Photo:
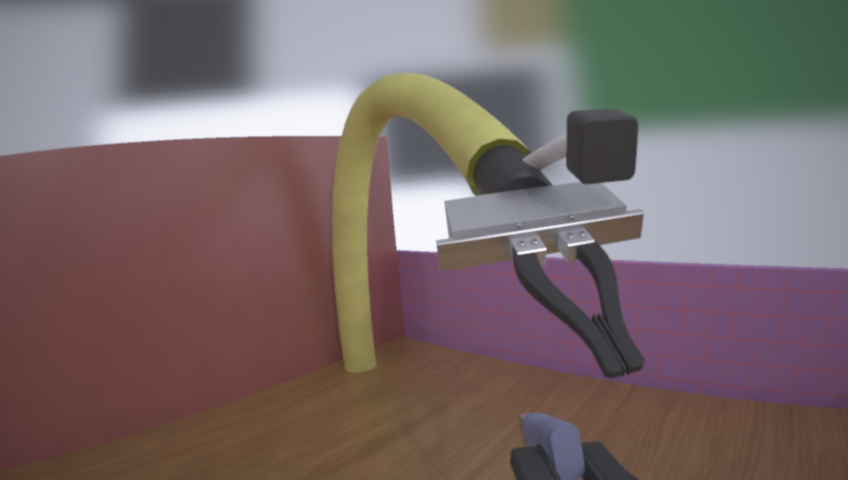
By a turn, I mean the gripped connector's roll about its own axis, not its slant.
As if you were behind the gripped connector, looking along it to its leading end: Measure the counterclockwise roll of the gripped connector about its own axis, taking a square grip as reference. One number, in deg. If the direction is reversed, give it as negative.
11
